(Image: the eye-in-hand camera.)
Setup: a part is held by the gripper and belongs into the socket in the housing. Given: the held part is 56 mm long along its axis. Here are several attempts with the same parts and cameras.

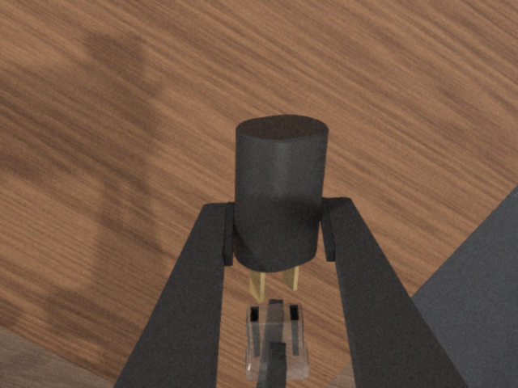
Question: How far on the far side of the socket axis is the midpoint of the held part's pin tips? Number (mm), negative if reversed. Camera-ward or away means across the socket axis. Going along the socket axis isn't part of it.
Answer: 3.8

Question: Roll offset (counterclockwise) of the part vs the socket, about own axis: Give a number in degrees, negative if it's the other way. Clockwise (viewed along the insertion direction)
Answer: 32

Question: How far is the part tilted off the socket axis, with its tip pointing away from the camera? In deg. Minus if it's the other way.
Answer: 0

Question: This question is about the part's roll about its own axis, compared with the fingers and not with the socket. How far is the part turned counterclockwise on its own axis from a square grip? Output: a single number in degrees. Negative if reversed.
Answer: 32

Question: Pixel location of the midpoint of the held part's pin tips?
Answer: x=273, y=291

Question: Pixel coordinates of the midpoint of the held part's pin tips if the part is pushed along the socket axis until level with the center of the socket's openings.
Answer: x=274, y=305

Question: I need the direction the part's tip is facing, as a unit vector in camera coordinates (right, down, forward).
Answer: [-0.03, 0.90, 0.44]

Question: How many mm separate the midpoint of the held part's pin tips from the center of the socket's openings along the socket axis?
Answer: 5.4 mm

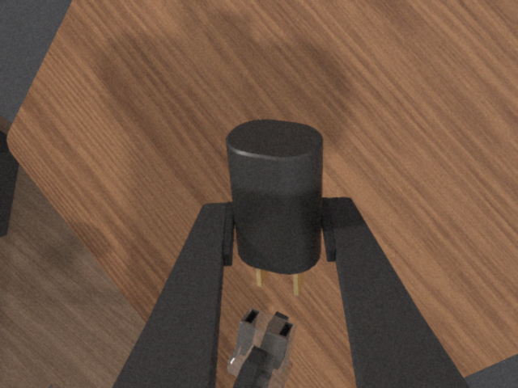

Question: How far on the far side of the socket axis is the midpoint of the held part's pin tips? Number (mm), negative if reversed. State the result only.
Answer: 0.9

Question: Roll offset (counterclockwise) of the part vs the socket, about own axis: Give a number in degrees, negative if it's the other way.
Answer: 1

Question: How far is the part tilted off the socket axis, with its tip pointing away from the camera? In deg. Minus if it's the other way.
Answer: 12

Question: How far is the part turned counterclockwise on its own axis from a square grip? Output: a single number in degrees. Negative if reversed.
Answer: -21

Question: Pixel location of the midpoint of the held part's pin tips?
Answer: x=280, y=284

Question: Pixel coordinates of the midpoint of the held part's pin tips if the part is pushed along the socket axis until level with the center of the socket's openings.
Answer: x=273, y=321

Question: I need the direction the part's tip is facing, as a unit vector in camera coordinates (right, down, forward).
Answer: [0.06, 0.81, 0.58]

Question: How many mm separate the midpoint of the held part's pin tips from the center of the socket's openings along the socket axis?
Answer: 15.5 mm

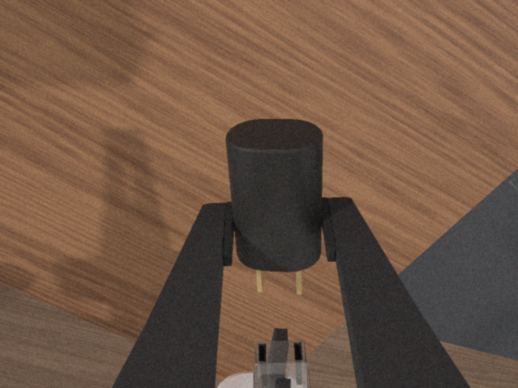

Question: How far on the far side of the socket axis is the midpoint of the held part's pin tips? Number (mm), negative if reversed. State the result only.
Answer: 4.2

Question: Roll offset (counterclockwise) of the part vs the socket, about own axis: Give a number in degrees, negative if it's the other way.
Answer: -8

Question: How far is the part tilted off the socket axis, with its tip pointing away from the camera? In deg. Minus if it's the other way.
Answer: -3

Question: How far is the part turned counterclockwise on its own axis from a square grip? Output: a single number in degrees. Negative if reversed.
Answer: -8

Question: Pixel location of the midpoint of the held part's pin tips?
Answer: x=280, y=287

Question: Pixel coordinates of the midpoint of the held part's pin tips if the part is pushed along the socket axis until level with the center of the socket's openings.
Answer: x=282, y=341

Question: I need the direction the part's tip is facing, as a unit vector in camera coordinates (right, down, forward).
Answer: [0.05, 0.84, 0.54]

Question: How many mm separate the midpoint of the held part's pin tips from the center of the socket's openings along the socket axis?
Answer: 27.9 mm

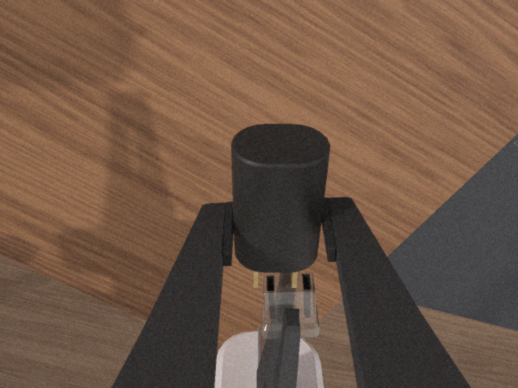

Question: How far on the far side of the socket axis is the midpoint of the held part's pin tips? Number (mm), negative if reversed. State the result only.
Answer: -5.6

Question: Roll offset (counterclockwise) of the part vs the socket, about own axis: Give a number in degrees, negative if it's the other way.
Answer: 0

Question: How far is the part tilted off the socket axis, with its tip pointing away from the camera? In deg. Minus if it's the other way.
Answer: 4

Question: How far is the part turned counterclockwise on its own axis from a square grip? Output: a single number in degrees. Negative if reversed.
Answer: 0

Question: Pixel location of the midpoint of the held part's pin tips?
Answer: x=274, y=281

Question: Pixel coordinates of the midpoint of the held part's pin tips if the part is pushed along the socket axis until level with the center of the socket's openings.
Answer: x=275, y=294

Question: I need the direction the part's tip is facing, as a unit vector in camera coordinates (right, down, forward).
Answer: [-0.01, 0.77, 0.64]

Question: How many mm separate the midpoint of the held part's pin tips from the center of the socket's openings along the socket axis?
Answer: 6.5 mm

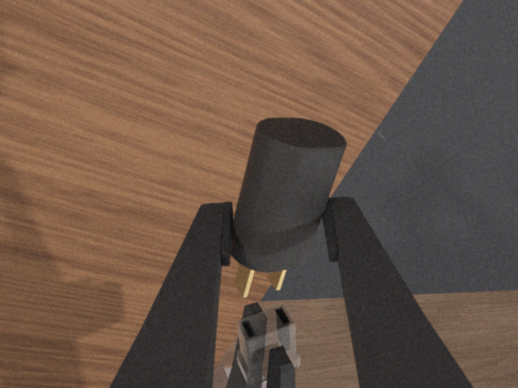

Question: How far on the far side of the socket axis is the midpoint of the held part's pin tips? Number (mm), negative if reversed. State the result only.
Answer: 0.5

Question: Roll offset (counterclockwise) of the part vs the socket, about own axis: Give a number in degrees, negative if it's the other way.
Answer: 7

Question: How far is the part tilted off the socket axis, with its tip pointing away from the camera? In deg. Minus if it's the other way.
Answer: -5

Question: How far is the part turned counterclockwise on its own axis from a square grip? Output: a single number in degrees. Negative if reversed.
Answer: 31

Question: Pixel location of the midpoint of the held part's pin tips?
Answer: x=256, y=288

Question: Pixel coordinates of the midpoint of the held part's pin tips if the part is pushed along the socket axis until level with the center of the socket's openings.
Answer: x=259, y=321

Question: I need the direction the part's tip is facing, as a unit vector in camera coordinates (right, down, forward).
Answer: [-0.23, 0.85, 0.48]

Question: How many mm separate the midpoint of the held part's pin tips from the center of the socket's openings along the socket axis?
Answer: 16.2 mm

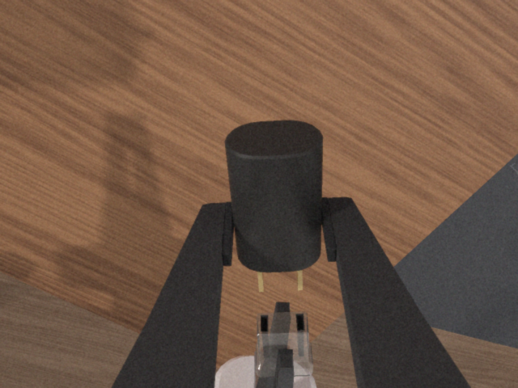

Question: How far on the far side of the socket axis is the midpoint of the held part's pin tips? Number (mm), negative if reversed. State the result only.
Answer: 0.0

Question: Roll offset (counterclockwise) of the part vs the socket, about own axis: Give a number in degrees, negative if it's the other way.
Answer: 0

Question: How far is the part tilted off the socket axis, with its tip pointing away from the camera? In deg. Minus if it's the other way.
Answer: 0

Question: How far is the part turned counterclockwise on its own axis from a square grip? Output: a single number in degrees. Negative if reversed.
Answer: 0

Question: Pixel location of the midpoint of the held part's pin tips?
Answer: x=280, y=284

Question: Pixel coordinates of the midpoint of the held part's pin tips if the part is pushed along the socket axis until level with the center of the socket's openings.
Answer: x=282, y=322

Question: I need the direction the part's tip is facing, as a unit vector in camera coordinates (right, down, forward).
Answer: [0.06, 0.81, 0.58]

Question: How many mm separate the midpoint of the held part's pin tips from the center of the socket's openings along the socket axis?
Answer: 18.8 mm
